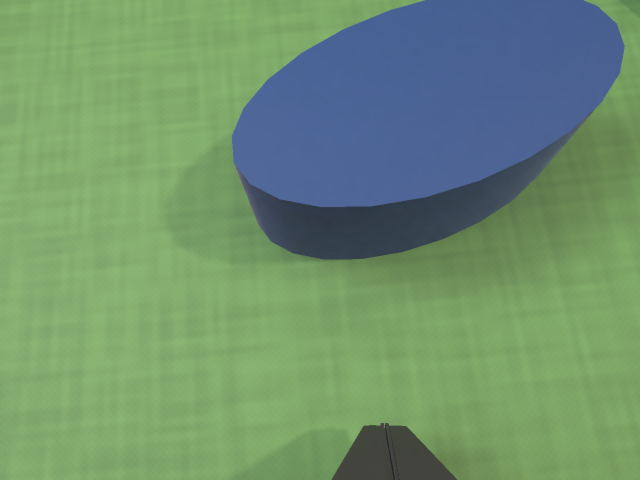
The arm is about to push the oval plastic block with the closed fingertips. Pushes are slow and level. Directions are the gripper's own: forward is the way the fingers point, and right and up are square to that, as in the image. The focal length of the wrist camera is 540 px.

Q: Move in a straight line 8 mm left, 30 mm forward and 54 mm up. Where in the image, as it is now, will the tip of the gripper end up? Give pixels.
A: (342, 153)

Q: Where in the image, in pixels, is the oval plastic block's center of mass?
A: (418, 134)

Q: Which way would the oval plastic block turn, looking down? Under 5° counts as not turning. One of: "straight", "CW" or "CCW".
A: CW
